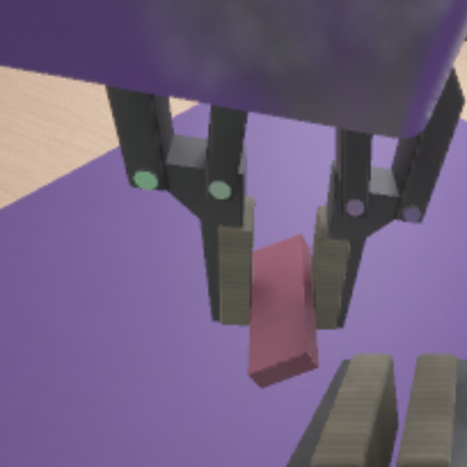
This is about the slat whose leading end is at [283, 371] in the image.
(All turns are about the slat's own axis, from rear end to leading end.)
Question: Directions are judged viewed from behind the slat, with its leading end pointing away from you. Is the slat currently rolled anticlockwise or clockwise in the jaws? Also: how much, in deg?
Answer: 31.6° clockwise
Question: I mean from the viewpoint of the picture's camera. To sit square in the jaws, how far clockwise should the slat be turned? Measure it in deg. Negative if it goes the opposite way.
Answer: 31.6
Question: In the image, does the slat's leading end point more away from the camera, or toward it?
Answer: Toward
